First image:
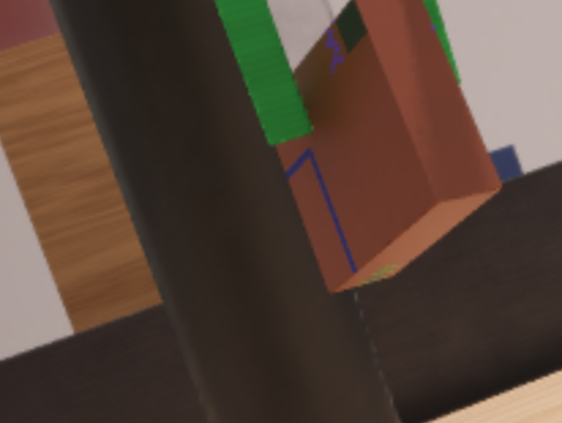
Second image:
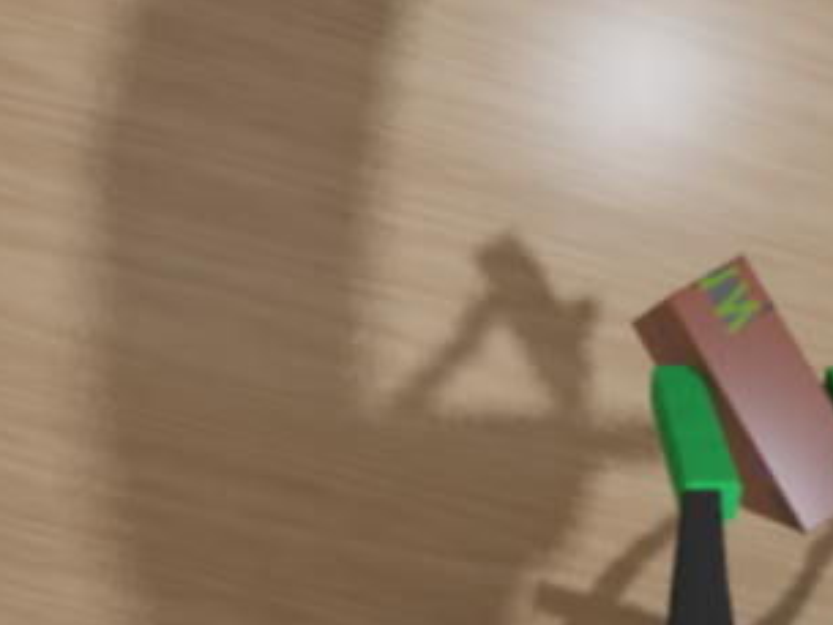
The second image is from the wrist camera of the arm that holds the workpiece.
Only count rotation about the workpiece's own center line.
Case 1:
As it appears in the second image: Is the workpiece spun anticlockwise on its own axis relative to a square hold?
Yes
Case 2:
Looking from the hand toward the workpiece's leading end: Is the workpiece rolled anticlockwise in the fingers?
Yes
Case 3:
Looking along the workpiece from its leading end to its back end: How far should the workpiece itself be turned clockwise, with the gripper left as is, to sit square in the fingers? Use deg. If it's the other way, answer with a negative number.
-29
